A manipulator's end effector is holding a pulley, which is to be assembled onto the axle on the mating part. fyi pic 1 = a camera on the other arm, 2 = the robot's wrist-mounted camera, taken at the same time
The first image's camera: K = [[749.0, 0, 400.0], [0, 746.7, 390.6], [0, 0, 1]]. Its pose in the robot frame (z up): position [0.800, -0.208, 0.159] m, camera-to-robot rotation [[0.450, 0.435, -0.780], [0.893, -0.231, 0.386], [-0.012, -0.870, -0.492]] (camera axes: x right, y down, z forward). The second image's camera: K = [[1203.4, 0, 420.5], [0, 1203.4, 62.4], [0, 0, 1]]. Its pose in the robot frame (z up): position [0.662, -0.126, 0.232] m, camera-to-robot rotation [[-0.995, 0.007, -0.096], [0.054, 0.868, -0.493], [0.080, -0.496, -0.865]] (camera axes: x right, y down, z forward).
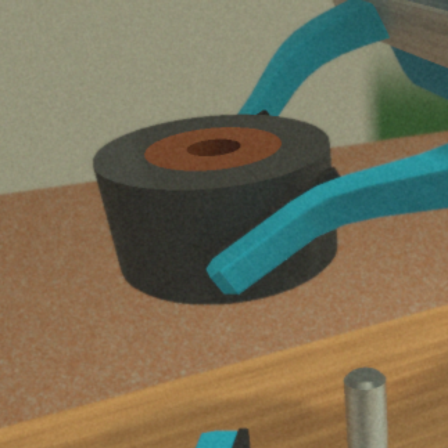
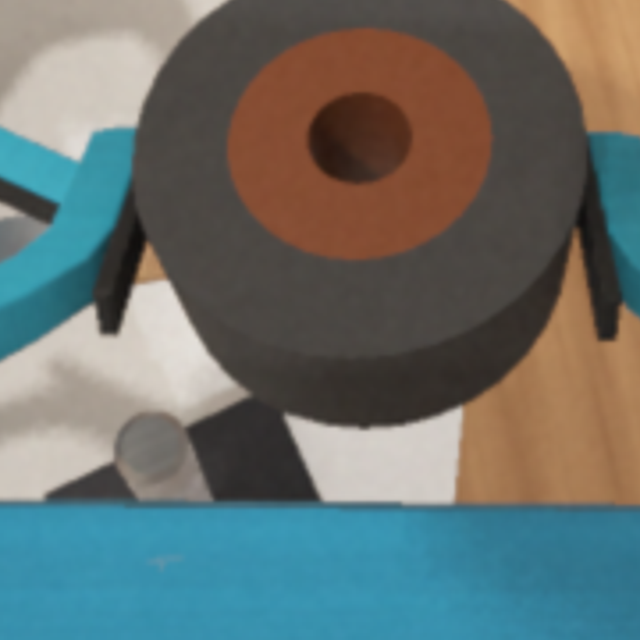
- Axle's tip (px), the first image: [364, 374]
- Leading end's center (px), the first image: [232, 255]
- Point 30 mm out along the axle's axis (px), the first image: [358, 225]
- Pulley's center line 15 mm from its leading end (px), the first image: [219, 182]
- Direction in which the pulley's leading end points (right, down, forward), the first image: [0.02, 0.81, 0.59]
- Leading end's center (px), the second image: [371, 235]
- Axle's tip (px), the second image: [150, 445]
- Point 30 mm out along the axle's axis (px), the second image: [112, 373]
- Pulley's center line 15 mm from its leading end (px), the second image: [363, 170]
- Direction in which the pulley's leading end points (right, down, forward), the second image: [0.02, 0.54, 0.84]
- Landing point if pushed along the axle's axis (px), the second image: [364, 294]
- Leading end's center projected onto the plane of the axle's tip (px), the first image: [243, 343]
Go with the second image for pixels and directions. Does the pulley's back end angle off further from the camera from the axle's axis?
Yes
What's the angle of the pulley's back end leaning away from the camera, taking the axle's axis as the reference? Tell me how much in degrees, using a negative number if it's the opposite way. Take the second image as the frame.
4
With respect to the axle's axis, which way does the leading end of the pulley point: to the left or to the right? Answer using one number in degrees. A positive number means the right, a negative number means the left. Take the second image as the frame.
5
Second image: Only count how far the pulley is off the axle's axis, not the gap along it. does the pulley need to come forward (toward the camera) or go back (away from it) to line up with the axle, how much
forward, 14 mm
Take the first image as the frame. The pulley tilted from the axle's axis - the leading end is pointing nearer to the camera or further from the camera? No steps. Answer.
Further
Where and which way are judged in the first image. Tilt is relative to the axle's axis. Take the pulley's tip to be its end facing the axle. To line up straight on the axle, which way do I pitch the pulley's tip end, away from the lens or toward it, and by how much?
Toward the lens, 6°
